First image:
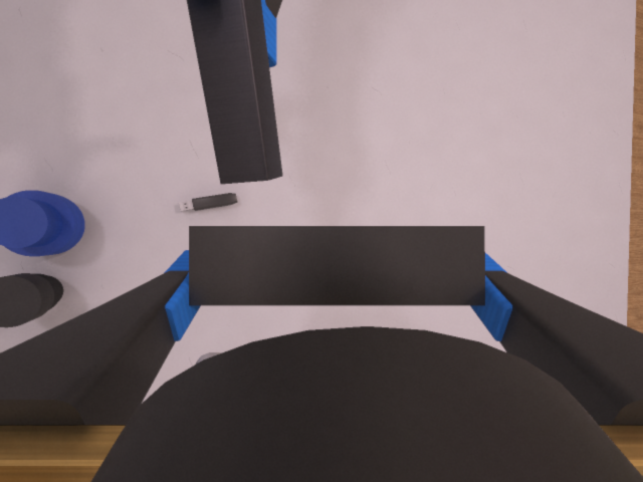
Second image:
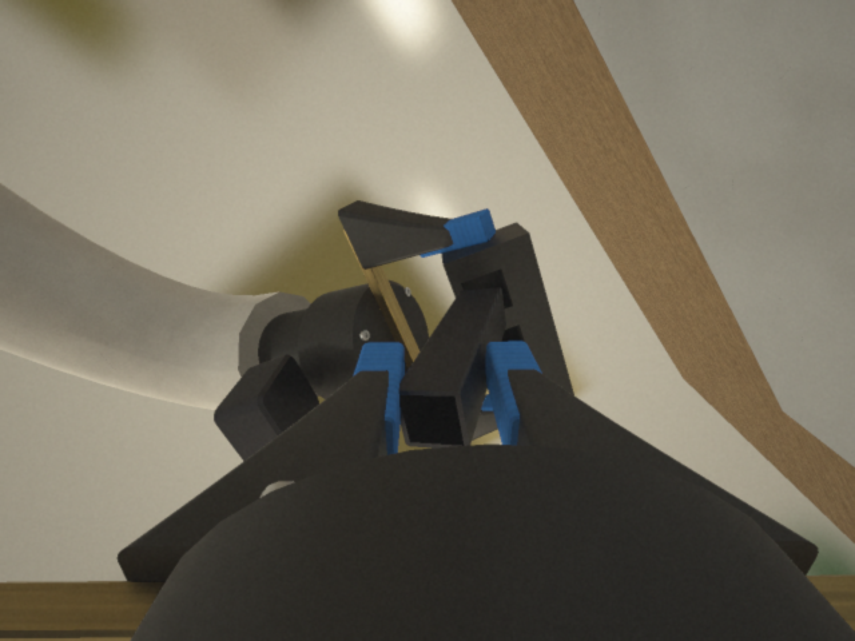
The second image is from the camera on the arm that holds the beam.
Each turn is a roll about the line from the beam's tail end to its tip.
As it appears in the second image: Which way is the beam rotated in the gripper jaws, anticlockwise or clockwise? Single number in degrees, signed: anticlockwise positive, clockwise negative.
11
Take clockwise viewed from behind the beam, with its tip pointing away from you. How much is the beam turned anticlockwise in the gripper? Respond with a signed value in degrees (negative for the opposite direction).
11
